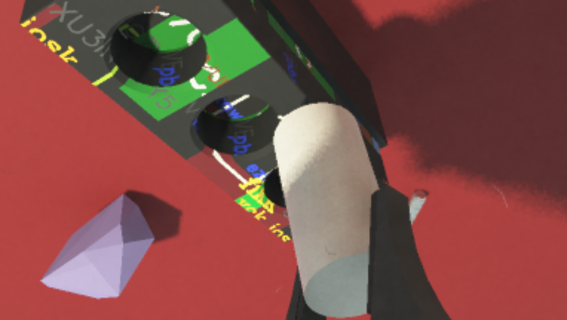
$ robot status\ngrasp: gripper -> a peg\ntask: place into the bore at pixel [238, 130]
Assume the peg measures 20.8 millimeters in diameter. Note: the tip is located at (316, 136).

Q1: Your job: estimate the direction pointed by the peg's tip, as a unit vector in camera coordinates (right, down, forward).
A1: [-0.22, -0.69, 0.69]
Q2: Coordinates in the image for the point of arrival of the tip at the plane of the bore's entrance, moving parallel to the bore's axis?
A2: (309, 97)
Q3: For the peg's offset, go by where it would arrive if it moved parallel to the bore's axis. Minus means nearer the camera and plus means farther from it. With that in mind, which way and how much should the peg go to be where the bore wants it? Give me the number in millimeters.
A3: +8 mm
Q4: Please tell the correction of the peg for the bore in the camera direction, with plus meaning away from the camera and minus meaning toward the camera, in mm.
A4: +8 mm
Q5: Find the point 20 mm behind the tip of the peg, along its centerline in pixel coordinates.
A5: (332, 195)
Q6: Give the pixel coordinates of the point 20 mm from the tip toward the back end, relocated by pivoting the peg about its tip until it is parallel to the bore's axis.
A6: (328, 199)
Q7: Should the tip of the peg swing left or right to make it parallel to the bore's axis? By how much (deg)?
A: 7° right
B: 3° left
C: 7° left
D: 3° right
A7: D
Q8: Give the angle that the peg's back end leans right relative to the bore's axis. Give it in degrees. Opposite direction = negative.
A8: 3
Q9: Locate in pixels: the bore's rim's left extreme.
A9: (196, 135)
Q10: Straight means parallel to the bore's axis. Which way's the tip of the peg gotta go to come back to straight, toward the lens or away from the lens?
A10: Toward
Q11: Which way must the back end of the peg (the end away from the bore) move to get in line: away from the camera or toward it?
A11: Away from the camera
